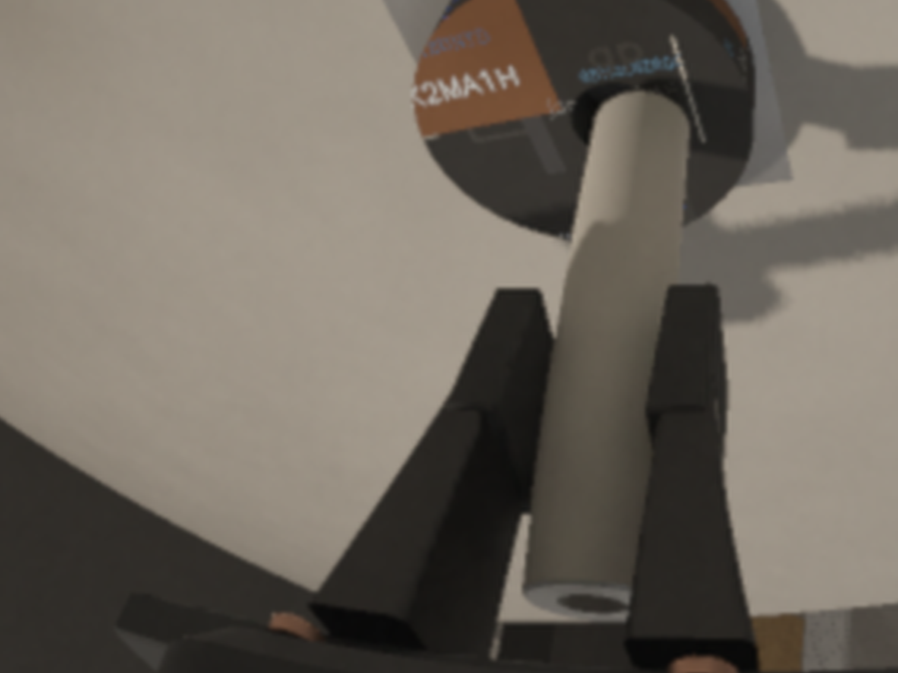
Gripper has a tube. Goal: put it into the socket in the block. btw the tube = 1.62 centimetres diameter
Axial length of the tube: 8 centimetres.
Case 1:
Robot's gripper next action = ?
Move the tube 0.004 m left and 0.004 m away from the camera. Then guide it straight in.
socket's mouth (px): [617, 121]
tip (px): [642, 129]
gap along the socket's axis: 0.005 m
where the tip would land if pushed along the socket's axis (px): [645, 109]
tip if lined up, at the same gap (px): [613, 141]
